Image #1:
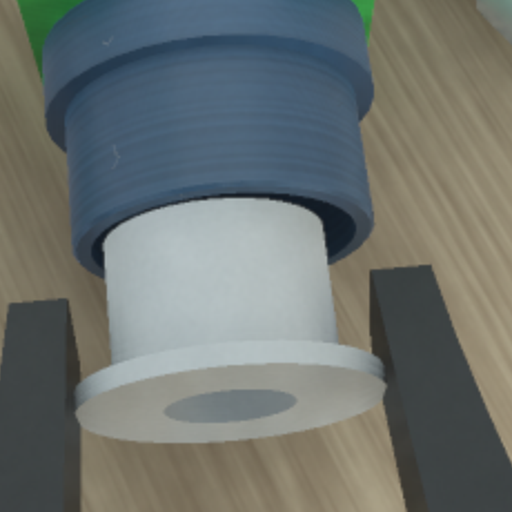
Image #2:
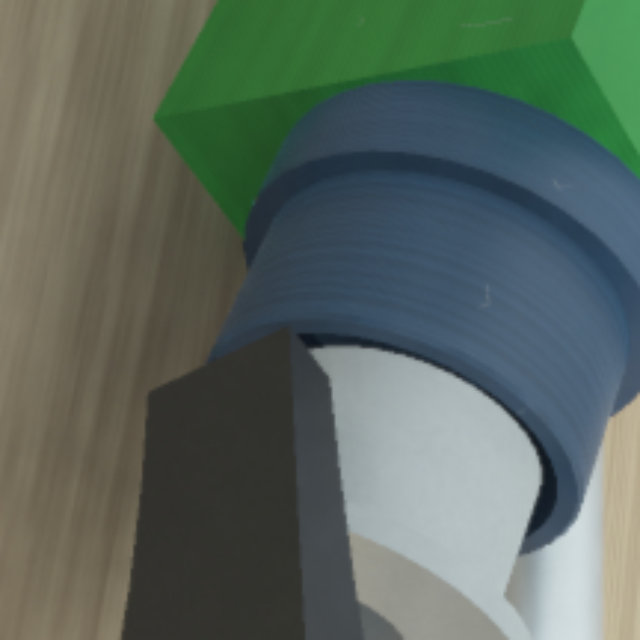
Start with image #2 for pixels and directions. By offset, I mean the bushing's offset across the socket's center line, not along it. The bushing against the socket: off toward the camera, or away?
toward the camera
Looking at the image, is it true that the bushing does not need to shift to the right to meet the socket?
Yes
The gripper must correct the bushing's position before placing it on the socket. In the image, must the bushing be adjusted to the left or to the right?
To the left
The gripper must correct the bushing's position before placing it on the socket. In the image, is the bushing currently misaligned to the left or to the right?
To the right
